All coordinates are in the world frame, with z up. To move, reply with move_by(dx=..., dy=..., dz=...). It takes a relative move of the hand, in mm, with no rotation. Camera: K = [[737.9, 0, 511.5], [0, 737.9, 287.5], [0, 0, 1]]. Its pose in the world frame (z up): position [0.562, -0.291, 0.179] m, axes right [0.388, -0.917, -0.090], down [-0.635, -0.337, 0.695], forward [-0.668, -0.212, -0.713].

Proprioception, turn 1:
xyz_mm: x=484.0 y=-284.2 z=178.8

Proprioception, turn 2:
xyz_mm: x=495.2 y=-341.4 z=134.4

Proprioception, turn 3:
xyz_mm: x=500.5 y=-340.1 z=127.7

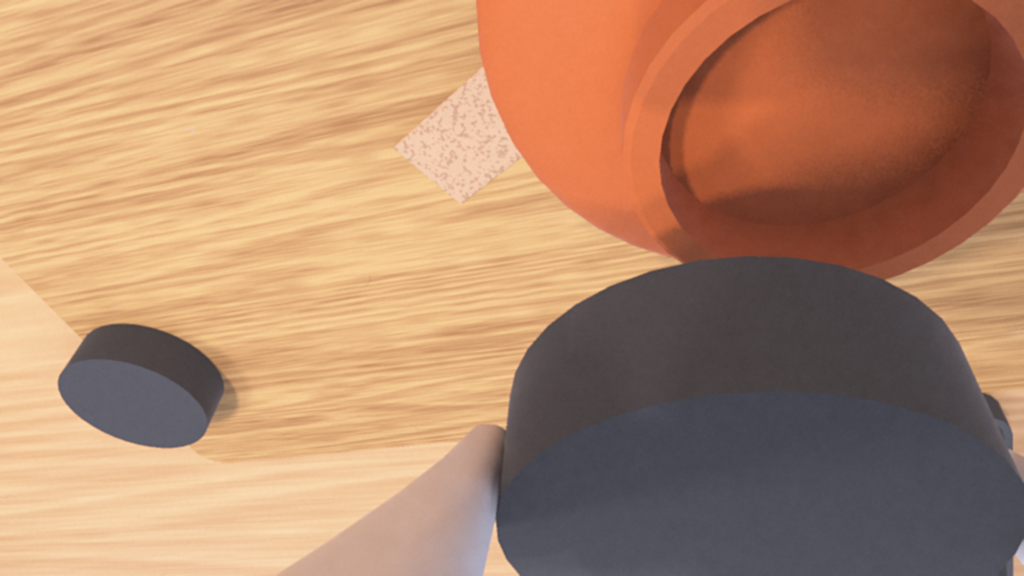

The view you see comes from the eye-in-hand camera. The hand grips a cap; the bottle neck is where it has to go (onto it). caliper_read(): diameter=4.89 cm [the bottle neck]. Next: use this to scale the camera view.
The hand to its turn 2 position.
move_by(dx=-5.3, dy=-1.3, dz=6.7)

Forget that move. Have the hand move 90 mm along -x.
move_by(dx=-90.0, dy=0.0, dz=0.0)

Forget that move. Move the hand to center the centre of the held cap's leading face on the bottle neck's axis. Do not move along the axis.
move_by(dx=27.5, dy=1.2, dz=0.0)
